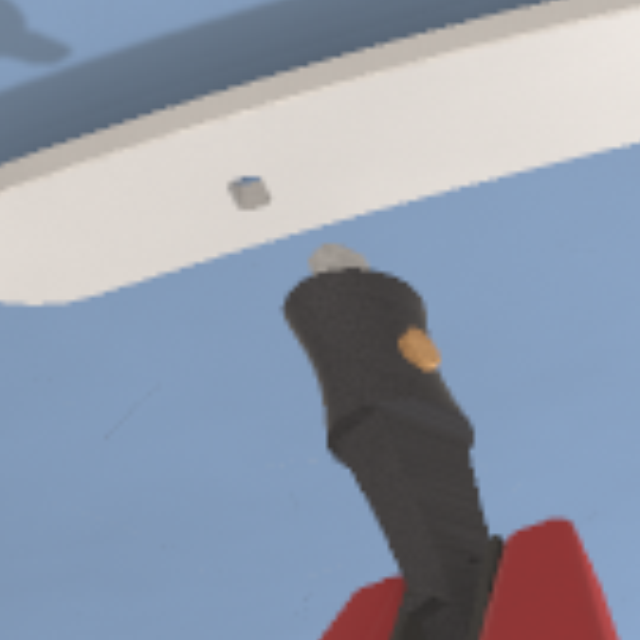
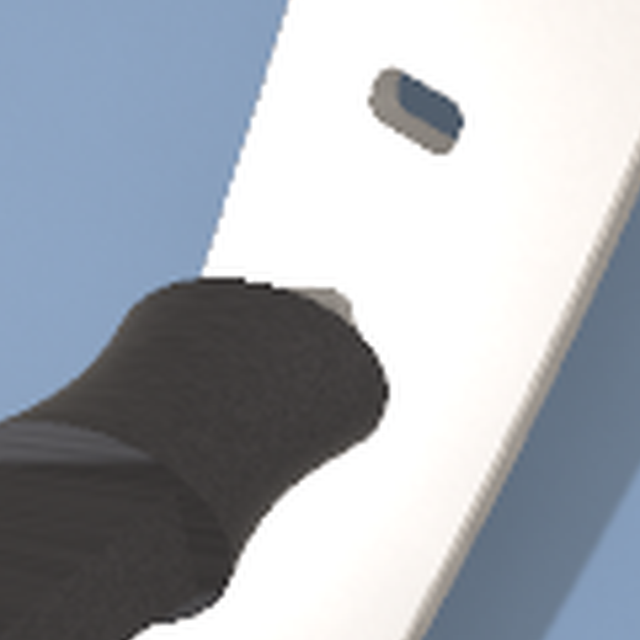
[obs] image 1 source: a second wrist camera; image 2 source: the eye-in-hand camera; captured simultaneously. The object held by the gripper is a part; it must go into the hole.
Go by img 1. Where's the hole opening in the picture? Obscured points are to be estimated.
(249, 193)
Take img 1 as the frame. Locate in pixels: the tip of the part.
(337, 259)
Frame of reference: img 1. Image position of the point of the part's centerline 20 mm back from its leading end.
(391, 409)
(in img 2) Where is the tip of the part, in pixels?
(307, 313)
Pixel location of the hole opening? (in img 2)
(415, 111)
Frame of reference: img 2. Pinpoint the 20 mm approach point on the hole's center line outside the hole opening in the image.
(241, 178)
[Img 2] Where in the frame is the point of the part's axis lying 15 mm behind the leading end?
(174, 438)
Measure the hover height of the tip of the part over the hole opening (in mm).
14
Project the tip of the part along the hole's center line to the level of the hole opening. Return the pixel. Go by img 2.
(419, 255)
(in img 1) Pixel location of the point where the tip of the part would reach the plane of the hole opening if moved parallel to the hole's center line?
(316, 153)
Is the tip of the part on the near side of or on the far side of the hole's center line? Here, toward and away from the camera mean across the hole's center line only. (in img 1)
Near side
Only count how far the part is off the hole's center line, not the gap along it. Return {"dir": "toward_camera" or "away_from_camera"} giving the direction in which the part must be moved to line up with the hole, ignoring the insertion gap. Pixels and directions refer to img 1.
{"dir": "away_from_camera"}
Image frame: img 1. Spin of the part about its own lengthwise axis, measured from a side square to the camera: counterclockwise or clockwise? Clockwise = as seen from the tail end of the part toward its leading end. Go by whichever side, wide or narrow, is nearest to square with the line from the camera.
Counterclockwise
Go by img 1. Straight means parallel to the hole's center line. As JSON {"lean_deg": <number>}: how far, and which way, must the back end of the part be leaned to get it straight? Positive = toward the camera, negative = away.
{"lean_deg": -9}
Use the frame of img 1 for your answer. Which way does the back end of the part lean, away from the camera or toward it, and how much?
Toward the camera, 9 degrees.
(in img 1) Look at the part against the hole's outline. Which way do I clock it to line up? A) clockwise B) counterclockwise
A
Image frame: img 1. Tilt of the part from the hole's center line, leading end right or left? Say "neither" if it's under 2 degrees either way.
Left
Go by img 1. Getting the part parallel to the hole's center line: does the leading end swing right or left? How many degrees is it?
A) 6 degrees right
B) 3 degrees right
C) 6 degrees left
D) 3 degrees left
A
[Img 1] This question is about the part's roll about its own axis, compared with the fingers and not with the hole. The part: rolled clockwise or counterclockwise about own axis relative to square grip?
Counterclockwise
